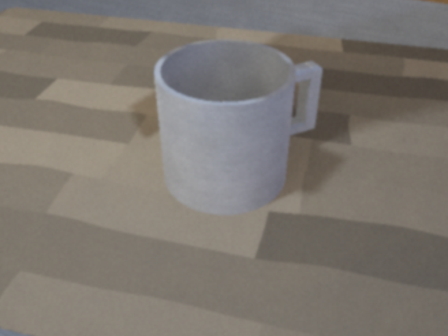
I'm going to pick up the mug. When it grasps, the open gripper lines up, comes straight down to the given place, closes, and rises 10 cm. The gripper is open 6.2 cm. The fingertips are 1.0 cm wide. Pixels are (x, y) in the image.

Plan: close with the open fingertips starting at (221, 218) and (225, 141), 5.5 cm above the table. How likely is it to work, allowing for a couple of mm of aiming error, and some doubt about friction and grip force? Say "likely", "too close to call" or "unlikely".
too close to call
